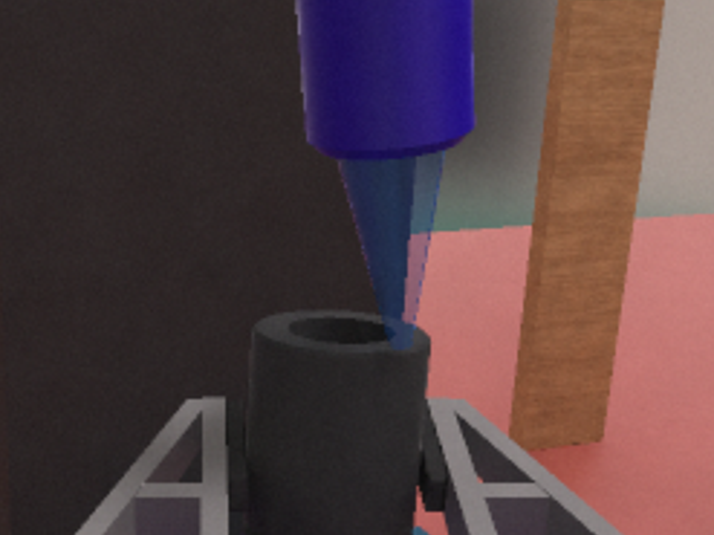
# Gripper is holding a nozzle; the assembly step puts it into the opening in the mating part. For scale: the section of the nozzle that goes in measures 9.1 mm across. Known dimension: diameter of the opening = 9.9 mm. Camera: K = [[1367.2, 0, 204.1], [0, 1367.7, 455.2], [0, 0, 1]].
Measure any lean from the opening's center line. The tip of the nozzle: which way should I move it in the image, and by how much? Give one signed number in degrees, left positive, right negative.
7°

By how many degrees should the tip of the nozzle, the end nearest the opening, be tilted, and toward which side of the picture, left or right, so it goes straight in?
7° to the left

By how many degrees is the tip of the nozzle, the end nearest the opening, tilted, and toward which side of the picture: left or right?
7° to the right

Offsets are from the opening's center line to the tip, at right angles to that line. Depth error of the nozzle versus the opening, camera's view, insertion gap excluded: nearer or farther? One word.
nearer

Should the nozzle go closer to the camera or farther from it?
Farther

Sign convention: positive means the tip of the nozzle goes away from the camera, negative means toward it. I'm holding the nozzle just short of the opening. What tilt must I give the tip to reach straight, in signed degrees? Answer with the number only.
-6

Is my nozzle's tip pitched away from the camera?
Yes.

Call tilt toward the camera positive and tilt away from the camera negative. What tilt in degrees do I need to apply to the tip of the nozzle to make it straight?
+6°

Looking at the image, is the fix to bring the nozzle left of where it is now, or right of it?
The fix is to bring it left.

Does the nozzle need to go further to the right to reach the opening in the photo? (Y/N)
N
